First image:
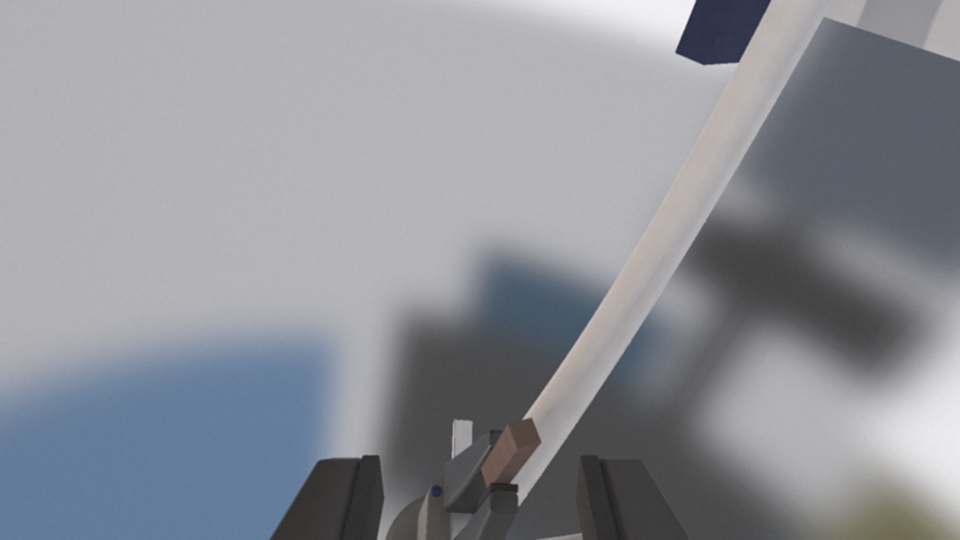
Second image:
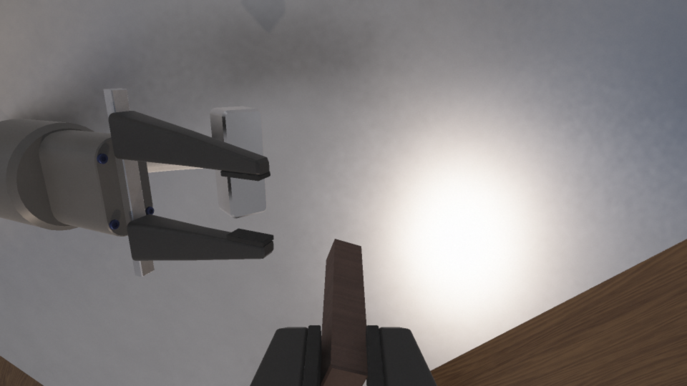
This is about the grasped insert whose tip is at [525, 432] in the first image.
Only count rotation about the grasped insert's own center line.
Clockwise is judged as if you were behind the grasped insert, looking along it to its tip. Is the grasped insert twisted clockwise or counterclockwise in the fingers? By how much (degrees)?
19° clockwise
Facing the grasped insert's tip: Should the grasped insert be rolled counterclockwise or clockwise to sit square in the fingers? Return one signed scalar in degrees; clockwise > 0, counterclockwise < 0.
19
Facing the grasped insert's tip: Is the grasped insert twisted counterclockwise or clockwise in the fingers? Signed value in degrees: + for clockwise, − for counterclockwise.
-19
